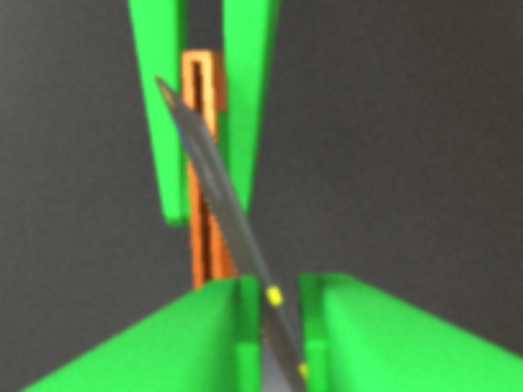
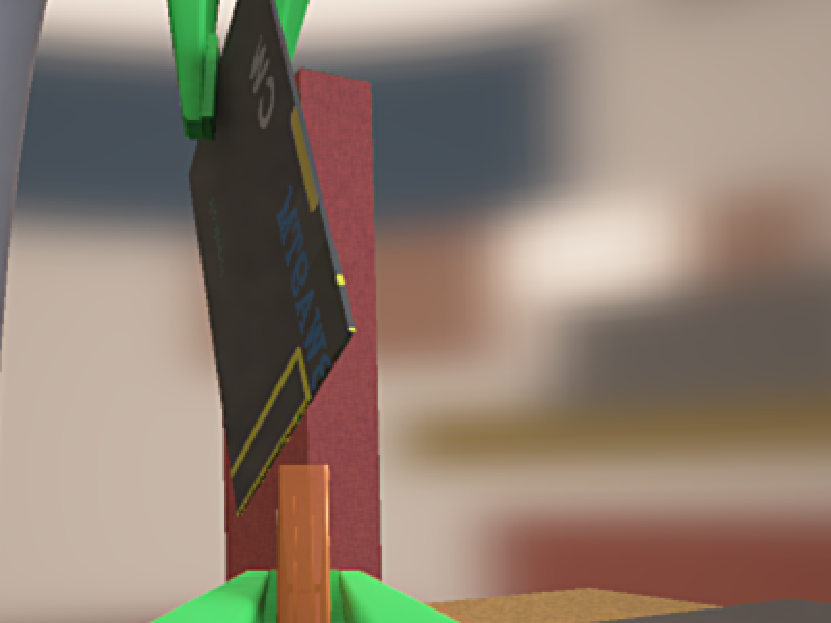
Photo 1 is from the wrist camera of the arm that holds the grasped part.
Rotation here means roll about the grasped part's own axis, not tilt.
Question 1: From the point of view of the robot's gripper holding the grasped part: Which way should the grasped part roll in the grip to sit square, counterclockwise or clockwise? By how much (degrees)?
clockwise, 20 deg

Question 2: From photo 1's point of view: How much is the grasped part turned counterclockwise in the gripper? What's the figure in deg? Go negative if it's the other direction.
+20

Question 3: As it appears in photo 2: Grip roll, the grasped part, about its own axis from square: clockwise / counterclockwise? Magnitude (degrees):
clockwise, 20 deg
